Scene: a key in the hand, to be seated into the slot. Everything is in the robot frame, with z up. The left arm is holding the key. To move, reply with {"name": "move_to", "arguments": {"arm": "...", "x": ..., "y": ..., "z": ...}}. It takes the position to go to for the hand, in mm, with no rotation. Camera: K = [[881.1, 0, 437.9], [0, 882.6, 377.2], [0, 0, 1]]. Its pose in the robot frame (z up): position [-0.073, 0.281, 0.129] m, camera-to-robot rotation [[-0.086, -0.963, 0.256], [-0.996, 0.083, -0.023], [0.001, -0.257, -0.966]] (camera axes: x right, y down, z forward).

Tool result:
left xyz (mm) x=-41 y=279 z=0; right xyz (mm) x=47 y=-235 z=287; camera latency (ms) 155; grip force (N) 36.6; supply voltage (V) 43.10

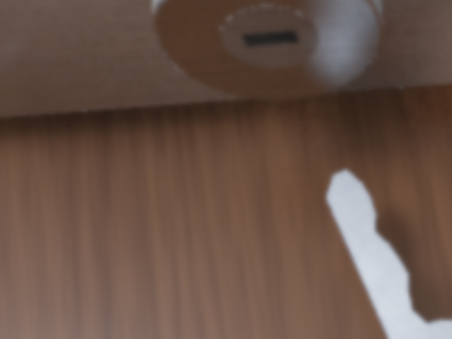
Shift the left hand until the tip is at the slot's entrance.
{"name": "move_to", "arguments": {"arm": "left", "x": -32, "y": 285, "z": 23}}

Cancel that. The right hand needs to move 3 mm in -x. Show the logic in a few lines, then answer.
Now at x=47 y=-235 z=287
Move by x=-3 y=0 z=0
x: 47 - 3 = 44
y: -235 + 0 = -235
z: 287 + 0 = 287
Final answer: {"name": "move_to", "arguments": {"arm": "right", "x": 44, "y": -235, "z": 287}}

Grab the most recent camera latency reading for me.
155 ms
